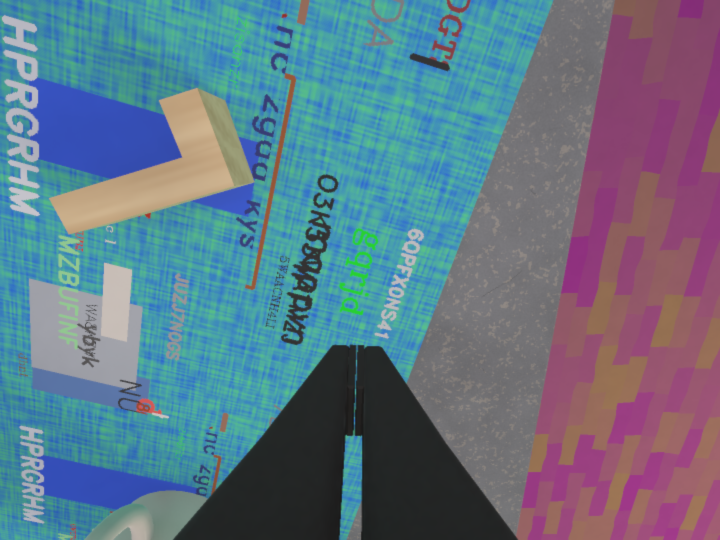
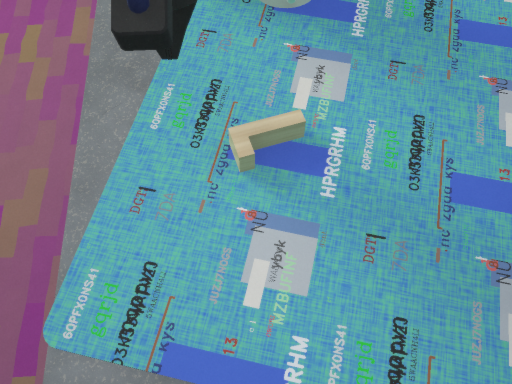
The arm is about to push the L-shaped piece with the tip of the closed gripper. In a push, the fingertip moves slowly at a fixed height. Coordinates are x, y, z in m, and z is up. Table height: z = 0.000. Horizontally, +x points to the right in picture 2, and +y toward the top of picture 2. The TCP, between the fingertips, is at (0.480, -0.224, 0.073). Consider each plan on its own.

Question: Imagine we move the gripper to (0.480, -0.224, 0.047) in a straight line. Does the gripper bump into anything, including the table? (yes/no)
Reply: no

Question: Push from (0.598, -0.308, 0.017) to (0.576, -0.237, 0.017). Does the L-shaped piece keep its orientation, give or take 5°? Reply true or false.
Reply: false

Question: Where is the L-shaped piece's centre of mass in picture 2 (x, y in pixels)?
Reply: (262, 137)

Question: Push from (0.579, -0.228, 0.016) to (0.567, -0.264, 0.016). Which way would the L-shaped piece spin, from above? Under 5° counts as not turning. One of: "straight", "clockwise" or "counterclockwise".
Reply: clockwise

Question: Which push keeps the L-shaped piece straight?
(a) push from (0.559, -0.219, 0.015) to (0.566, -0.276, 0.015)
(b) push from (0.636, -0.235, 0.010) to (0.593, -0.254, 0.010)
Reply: (b)

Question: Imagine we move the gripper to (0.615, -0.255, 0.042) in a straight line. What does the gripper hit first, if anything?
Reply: Nothing
